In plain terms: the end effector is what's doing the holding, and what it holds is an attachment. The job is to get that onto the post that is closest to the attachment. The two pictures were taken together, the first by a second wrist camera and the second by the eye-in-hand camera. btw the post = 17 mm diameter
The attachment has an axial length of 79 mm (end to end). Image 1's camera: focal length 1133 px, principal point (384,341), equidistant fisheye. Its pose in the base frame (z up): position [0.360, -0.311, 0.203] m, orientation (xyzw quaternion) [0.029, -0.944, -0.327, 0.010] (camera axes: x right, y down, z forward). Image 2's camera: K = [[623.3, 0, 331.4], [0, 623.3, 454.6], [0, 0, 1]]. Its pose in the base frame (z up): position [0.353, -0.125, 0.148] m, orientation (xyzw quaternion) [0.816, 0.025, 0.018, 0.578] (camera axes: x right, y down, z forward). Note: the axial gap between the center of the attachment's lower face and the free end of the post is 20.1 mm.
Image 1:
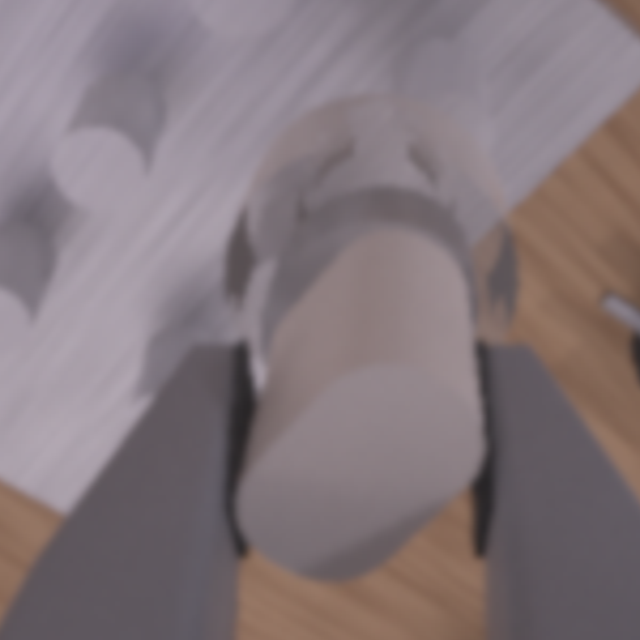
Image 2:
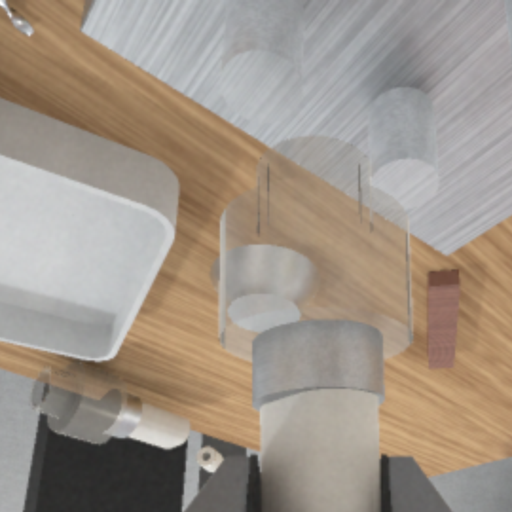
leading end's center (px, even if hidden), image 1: (377,190)
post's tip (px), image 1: (443,137)
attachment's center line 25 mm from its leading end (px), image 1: (373,252)
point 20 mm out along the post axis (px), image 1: (449,199)
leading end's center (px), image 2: (314,171)
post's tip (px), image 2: (261,88)
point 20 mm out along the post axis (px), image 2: (257,164)
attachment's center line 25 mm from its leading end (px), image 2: (315,290)
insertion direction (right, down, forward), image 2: [0.00, -0.94, 0.33]
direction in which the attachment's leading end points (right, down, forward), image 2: [-0.02, -0.99, 0.14]
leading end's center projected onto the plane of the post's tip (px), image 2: (314,95)
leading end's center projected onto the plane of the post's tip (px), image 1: (378,129)
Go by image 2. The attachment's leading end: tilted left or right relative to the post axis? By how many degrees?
2° left
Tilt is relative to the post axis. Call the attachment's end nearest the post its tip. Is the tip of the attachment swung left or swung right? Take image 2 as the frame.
It's swung left.
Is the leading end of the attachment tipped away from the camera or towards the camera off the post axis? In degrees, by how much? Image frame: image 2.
11° towards
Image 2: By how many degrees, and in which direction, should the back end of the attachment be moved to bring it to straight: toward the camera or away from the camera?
11°, toward the camera
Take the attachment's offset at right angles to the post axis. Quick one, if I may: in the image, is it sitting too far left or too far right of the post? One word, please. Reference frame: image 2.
right
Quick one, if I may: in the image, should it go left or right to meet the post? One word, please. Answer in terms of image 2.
left
